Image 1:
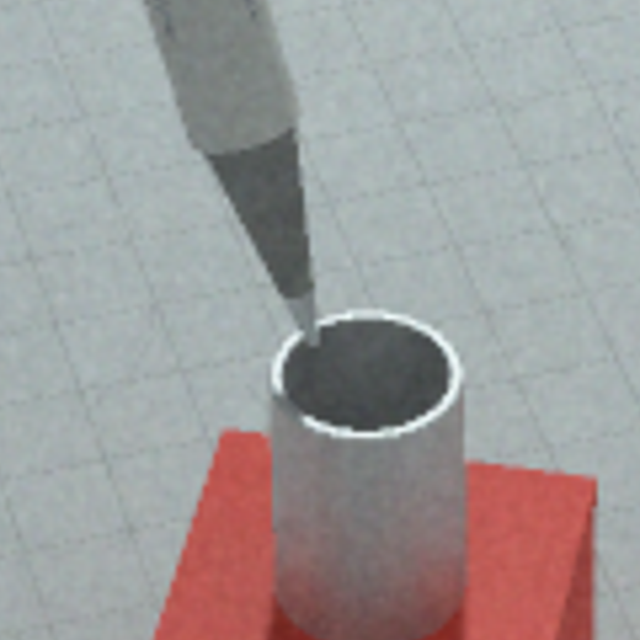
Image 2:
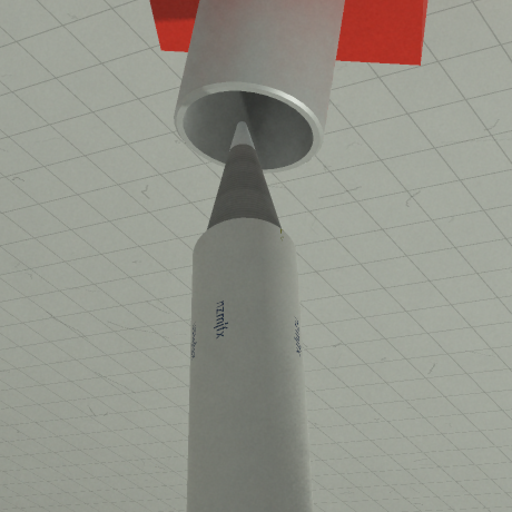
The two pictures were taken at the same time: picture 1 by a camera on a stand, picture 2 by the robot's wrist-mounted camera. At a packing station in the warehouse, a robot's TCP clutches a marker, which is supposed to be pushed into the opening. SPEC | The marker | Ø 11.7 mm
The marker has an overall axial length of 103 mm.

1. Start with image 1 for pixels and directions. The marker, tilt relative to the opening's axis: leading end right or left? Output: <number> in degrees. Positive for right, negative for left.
+15

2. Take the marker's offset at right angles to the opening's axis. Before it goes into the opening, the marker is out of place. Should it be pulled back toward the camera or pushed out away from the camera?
Pulled back

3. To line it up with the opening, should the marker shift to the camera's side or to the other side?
the camera's side

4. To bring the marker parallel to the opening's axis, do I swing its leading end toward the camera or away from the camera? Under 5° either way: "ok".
Away

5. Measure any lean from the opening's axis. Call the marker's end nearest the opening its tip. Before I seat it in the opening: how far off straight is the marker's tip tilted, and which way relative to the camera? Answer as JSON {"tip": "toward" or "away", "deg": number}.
{"tip": "toward", "deg": 15}

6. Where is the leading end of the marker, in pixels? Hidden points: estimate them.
(314, 344)

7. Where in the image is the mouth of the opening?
(366, 373)

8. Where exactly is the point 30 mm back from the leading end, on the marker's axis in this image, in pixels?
(231, 82)

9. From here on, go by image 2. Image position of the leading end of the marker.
(241, 125)

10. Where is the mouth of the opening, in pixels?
(247, 131)

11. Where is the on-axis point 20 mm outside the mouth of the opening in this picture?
(222, 263)

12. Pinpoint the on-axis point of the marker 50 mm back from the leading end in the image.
(248, 427)

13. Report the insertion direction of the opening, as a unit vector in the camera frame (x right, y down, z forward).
[0.17, -0.87, 0.46]

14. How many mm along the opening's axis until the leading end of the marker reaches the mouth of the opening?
2.8 mm

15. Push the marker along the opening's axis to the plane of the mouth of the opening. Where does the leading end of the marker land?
(245, 107)

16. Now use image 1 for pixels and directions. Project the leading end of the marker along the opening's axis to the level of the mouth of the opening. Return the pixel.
(314, 365)

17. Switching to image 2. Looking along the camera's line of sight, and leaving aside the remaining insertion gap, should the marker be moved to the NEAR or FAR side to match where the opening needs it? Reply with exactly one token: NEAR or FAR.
FAR

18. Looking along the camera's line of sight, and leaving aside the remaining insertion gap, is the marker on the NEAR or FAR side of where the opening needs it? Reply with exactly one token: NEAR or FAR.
NEAR

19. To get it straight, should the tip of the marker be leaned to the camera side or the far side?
Lean it 20° to the camera side.

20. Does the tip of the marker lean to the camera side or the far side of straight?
It leans to the far side, by 20°.
